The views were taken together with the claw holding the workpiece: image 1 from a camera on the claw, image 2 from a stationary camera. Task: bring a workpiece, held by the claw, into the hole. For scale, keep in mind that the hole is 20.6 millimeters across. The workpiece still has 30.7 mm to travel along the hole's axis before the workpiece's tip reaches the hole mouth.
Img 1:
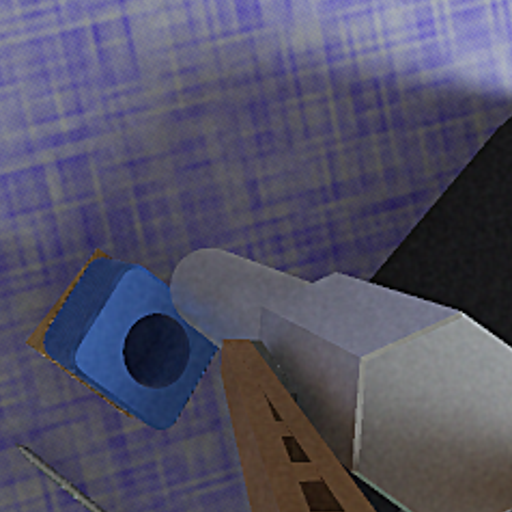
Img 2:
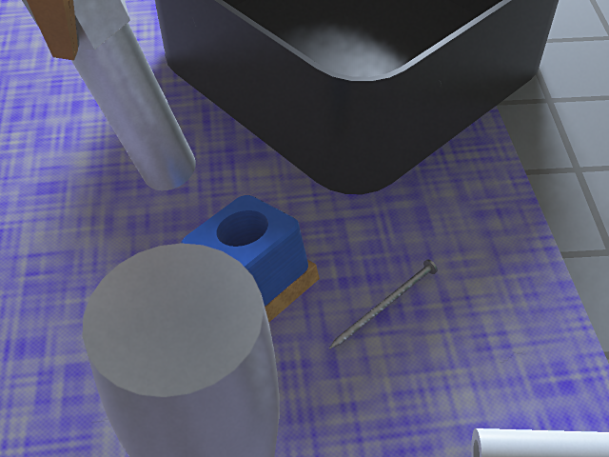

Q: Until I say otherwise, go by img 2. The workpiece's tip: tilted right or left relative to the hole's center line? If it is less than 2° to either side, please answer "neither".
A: right

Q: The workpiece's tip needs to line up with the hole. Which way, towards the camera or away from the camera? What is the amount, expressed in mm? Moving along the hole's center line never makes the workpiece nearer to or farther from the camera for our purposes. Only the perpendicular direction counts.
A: towards, 9 mm

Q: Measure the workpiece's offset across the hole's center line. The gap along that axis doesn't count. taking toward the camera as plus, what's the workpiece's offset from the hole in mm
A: -9 mm

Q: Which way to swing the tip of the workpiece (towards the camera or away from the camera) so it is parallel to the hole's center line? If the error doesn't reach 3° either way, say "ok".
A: towards

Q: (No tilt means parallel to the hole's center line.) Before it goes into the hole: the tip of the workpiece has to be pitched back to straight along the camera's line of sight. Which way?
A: Toward the lens
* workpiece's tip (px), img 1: [210, 289]
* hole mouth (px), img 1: [156, 350]
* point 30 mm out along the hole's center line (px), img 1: [212, 374]
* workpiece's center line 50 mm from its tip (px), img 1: [284, 330]
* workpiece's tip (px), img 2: [169, 168]
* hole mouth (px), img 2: [242, 227]
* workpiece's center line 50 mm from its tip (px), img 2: [115, 70]
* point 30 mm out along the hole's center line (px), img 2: [223, 166]
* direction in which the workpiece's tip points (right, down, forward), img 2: [0.18, 0.54, 0.82]
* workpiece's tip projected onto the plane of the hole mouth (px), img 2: [192, 229]
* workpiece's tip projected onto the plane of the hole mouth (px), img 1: [154, 275]

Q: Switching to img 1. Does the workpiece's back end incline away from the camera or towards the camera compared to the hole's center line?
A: towards

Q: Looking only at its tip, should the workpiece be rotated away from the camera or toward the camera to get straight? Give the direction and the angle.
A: Toward the camera, 13.6°

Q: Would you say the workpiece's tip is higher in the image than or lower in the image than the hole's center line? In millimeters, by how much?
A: higher, 20 mm

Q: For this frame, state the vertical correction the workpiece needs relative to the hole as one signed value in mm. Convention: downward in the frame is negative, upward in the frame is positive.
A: -20 mm
